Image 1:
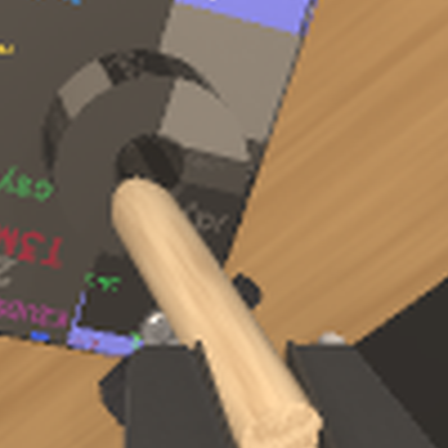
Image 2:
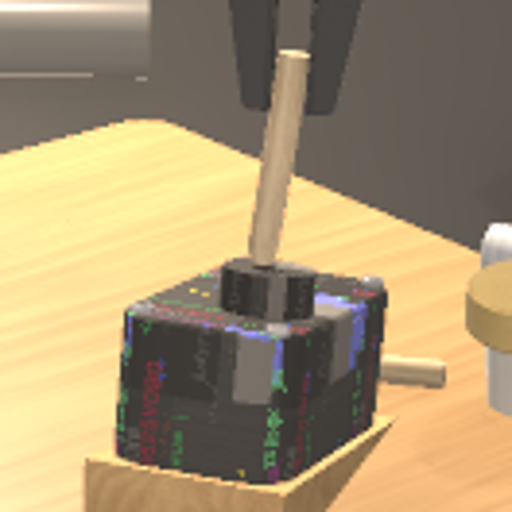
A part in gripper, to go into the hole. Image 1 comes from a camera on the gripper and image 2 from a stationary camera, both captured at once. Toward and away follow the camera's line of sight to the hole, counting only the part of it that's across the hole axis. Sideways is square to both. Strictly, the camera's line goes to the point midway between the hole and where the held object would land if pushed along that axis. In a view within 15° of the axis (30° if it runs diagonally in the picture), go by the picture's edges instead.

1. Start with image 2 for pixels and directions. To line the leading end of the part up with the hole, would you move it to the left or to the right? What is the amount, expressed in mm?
2.2 mm right

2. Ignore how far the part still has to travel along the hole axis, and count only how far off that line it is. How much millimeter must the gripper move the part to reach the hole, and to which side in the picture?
2.2 mm to the right

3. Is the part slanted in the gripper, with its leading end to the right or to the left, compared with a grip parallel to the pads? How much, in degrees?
6° left

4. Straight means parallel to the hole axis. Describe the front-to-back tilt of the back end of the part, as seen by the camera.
Leaning toward the camera

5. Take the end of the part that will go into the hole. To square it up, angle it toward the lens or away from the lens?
Toward the lens

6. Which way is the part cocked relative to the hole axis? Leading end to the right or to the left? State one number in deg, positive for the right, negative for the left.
-4

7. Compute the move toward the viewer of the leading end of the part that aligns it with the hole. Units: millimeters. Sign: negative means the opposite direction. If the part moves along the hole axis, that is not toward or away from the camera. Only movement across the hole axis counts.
-2.6

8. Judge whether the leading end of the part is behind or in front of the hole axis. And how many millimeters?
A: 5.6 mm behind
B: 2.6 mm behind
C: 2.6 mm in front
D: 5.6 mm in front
C
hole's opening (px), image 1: (152, 170)
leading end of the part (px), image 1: (135, 198)
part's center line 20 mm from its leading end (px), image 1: (188, 283)
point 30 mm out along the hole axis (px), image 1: (218, 290)
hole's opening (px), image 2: (270, 267)
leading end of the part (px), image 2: (260, 262)
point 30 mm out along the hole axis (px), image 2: (282, 134)
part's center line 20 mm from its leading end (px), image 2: (275, 175)
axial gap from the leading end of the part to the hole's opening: 1.4 mm
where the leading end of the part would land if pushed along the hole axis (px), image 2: (259, 269)
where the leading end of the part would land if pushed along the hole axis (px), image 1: (132, 193)

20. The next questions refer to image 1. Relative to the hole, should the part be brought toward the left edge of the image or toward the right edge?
It should be brought toward the right edge.

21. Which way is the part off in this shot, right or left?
It's off to the left.
